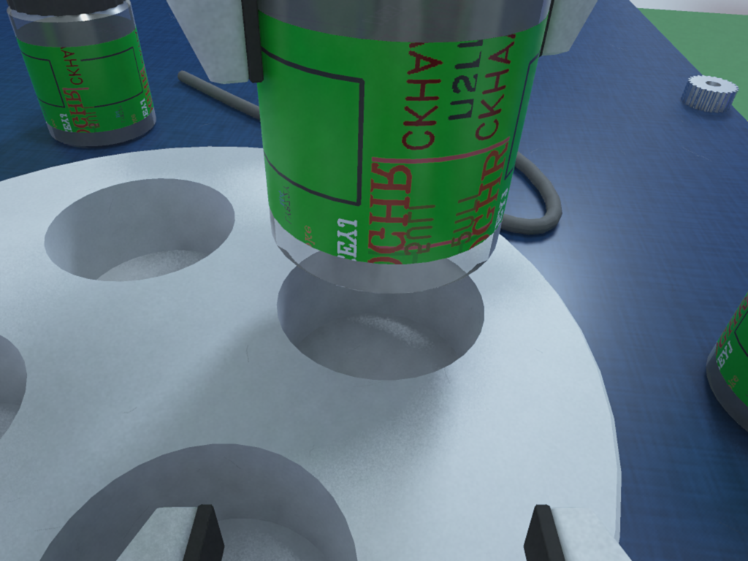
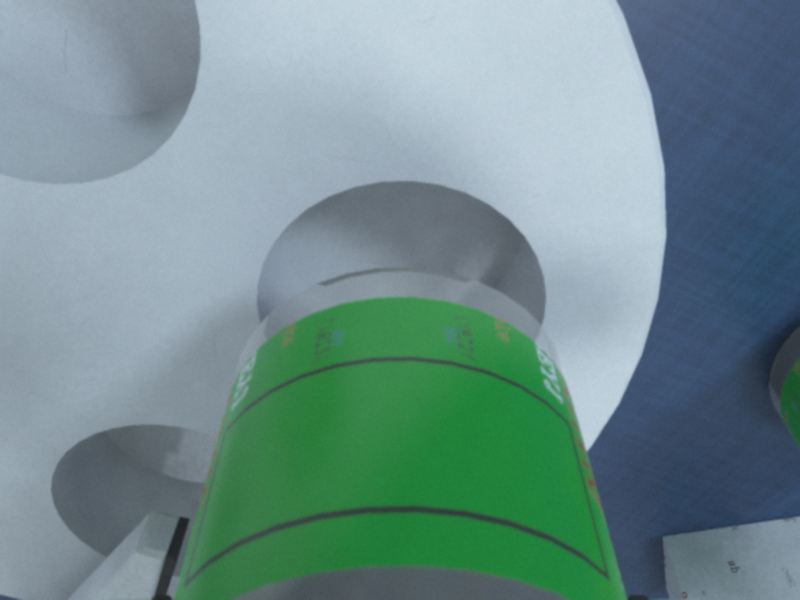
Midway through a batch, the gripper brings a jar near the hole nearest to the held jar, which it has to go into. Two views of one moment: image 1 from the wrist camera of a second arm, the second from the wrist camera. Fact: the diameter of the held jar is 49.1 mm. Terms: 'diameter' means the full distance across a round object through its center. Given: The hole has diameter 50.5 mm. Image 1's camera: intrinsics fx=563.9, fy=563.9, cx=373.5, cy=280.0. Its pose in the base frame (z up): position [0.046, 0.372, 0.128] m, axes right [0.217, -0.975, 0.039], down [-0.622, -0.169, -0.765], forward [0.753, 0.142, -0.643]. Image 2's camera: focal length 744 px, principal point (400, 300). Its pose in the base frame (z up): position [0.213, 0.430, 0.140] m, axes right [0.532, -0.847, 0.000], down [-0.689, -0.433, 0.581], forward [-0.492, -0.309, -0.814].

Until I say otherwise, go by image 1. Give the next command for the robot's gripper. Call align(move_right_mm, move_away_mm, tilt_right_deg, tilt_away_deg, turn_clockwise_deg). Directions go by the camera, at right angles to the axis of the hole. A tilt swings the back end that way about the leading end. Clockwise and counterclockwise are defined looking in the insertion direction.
align(0.3, 0.0, 0, 0, 0)

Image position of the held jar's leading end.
(384, 226)

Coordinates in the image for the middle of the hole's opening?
(381, 299)

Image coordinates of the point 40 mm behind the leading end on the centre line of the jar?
(396, 35)

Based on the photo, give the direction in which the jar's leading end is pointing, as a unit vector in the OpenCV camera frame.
[-0.04, 0.76, 0.64]

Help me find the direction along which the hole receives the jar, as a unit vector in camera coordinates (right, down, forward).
[-0.04, 0.76, 0.64]

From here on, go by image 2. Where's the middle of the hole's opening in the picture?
(401, 311)

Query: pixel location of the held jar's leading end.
(400, 395)

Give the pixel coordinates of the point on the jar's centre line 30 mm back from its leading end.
(399, 569)

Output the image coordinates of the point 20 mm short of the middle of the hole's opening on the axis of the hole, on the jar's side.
(401, 388)

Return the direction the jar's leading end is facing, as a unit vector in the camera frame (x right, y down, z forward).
[0.00, -0.58, 0.81]

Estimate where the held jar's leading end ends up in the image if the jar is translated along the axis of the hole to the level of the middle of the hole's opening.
(400, 310)

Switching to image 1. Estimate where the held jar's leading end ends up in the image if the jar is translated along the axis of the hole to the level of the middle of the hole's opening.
(379, 299)

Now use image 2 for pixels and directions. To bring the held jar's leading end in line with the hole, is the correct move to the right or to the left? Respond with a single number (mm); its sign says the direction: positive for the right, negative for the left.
0
